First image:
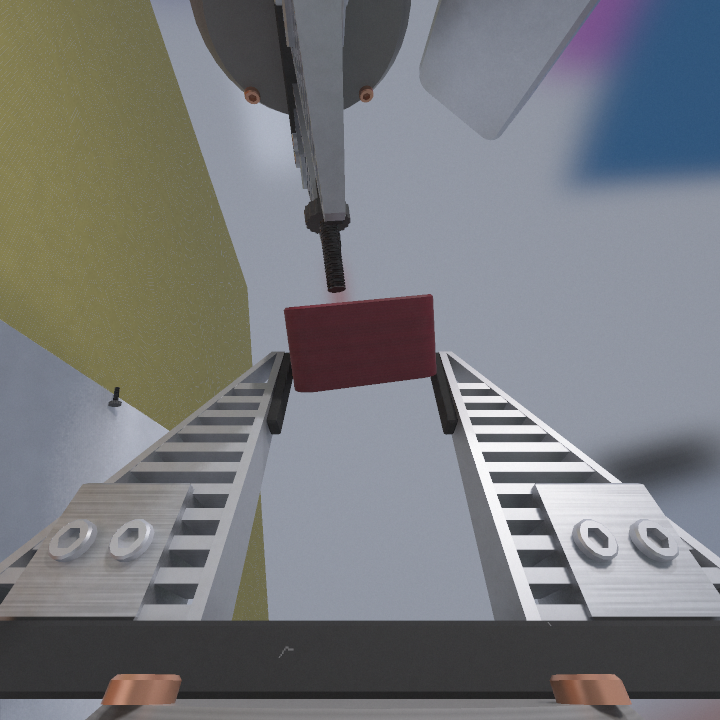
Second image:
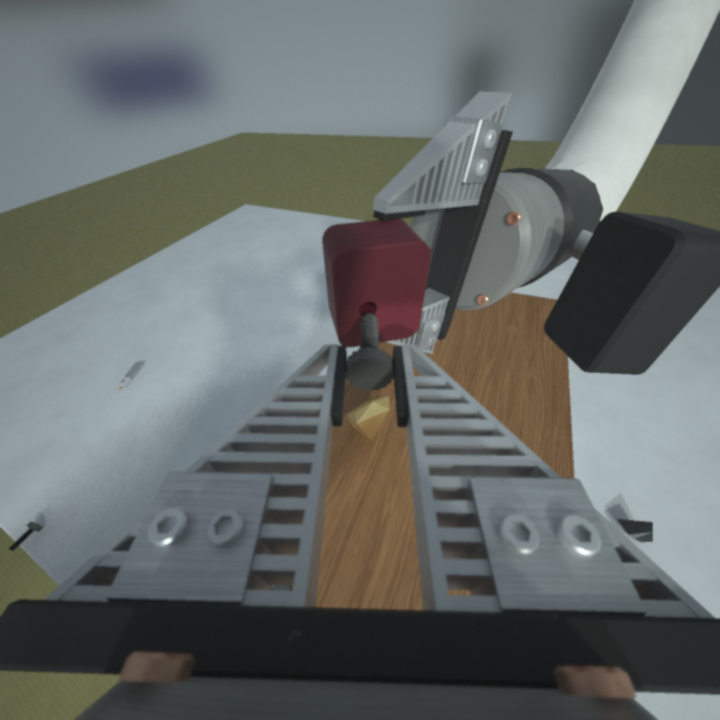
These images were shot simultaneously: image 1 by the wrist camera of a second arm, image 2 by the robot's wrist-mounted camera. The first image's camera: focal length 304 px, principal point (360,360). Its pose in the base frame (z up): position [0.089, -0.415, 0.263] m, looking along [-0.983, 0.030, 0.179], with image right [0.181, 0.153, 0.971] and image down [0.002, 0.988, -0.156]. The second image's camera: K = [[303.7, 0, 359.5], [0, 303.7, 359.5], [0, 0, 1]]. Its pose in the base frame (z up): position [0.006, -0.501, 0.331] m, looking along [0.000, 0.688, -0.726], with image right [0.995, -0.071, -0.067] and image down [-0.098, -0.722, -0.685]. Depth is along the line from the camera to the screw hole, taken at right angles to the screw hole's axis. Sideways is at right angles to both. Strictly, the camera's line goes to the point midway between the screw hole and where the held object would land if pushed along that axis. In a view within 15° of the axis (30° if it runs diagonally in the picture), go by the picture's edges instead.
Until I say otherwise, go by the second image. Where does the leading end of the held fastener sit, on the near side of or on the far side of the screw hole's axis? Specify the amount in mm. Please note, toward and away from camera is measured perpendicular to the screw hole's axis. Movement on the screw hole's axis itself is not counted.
Far side, 1.4 mm
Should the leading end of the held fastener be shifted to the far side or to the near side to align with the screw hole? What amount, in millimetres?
Near side, 1.4 mm
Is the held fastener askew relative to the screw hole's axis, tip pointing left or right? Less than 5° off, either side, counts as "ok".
Right
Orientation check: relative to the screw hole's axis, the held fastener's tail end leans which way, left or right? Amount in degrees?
Left, 14°
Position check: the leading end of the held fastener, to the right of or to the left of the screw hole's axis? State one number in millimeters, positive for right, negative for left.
-0.9
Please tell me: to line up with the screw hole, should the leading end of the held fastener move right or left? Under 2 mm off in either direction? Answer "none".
none
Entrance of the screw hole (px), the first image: (344,302)
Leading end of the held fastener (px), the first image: (336,290)
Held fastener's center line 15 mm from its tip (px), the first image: (329,234)
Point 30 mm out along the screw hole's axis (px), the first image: (331,177)
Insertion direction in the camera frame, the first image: [0.09, 0.98, 0.19]
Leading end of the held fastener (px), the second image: (369,320)
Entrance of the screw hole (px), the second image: (368,309)
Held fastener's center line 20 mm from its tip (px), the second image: (369,369)
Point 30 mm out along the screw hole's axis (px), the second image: (401,383)
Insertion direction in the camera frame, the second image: [-0.23, -0.67, 0.70]
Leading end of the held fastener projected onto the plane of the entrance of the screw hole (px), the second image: (366,314)
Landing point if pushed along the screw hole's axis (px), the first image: (338,302)
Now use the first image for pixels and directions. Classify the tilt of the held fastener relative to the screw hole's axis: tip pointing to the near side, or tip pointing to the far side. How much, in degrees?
Near side, 15°
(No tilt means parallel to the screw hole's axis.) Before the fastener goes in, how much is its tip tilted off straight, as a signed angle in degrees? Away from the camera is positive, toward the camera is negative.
-15°
